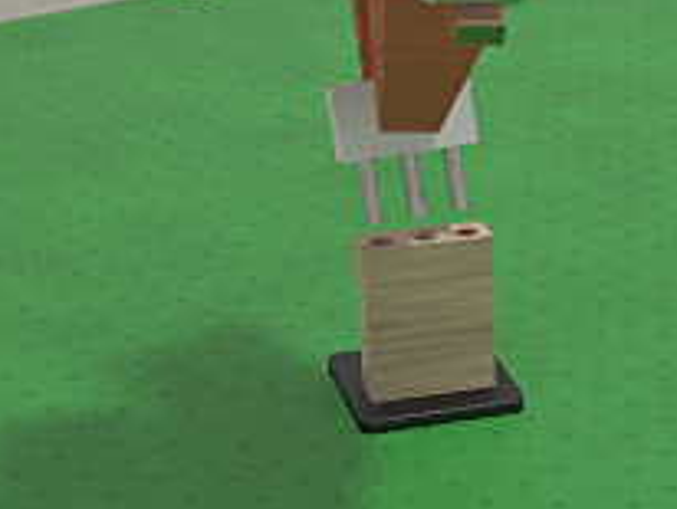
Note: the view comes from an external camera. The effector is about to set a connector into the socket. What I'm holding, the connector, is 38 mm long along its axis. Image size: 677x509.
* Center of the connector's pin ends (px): [418, 216]
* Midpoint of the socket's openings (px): [423, 235]
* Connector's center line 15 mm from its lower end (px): [409, 161]
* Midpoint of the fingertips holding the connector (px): [400, 107]
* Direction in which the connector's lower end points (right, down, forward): [0.13, 0.95, 0.29]
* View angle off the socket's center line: 69 degrees
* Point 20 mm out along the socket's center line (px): [420, 165]
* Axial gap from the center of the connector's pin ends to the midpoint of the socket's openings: 6 mm
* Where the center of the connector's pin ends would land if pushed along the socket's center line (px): [418, 236]
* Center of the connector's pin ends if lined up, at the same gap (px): [422, 215]
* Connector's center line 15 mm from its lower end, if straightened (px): [416, 163]
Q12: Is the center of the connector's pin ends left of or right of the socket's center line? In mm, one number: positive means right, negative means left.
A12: -1
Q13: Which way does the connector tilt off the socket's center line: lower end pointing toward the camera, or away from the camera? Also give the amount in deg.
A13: Toward, 15 degrees
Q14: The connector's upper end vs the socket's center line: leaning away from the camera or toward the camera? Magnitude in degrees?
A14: Away, 15 degrees
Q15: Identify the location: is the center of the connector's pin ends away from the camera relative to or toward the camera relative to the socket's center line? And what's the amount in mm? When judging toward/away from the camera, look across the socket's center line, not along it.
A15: Unclear from this view: somewhere between 9 mm toward and 1 mm away. I'd look again from closer, or from another side.
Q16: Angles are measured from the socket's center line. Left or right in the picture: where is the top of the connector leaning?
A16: Left
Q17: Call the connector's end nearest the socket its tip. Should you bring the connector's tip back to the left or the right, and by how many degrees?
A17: The left, 7°
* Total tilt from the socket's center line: 16 degrees
